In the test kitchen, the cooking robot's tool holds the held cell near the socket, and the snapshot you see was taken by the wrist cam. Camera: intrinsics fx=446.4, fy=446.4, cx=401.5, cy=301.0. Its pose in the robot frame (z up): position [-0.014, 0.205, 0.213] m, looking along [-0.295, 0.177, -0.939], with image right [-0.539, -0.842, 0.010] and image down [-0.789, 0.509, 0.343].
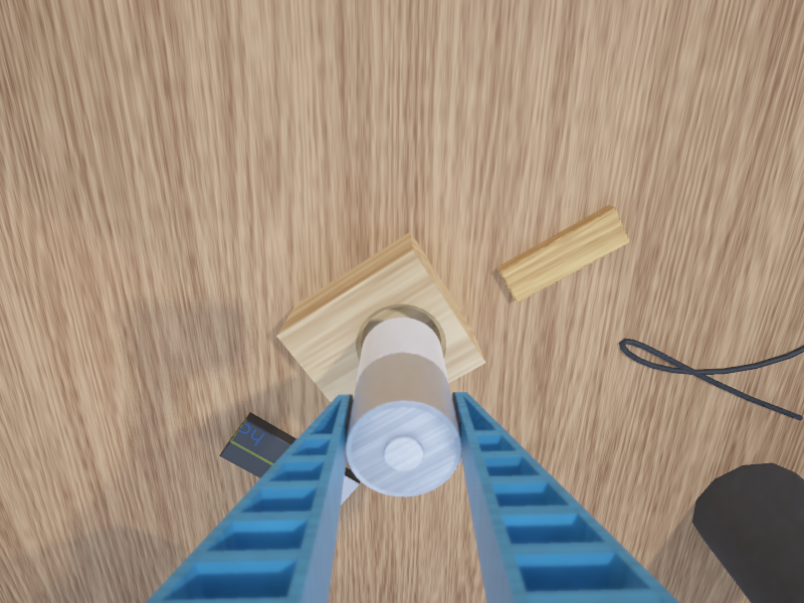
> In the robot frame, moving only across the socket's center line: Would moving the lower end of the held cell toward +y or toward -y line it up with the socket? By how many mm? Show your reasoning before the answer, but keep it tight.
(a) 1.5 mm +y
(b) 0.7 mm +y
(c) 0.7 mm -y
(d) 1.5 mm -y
Move to the right ≈ -0.2 mm, along [-0.52, -0.85, 0.00]
Move away from the viewer ≈ 1.1 mm, along [-0.85, 0.52, 0.00]
y: -0.2 × -0.85 + 1.1 × 0.52 = 0.7 mm
Final answer: b
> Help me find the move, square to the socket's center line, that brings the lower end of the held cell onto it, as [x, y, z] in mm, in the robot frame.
[-0.8, 0.7, 0.0]
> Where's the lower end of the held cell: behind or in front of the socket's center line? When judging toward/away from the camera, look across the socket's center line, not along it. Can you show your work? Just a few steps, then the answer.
Tip at [401, 354], socket at [401, 346]
Gap along the axis ≈ 9.5 mm
Pushed straight in, it lands at [401, 344]
Its miss has a component of 2.3 px toward the viewer
Scale that way ≈ 2.09 px/mm
Offset = 2.3 / 2.09 = 1.1 mm
Final answer: In front
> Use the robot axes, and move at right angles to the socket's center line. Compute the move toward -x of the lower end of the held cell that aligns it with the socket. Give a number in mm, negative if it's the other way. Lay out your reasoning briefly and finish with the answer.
Move to the right ≈ -0.2 mm, along [-0.52, -0.85, 0.00]
Move away from the viewer ≈ 1.1 mm, along [-0.85, 0.52, 0.00]
x: -0.2 × -0.52 + 1.1 × -0.85 = -0.8 mm
Final answer: +0.8
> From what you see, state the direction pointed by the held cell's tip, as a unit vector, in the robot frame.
[0.00, 0.00, -1.00]
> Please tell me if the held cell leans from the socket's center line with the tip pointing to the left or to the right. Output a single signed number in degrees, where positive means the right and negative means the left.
0
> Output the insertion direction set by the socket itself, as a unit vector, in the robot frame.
[0.00, 0.00, -1.00]
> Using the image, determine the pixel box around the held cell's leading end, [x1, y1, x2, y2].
[361, 317, 441, 388]
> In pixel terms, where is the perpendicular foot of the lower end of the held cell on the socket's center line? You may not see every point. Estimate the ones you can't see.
[401, 356]
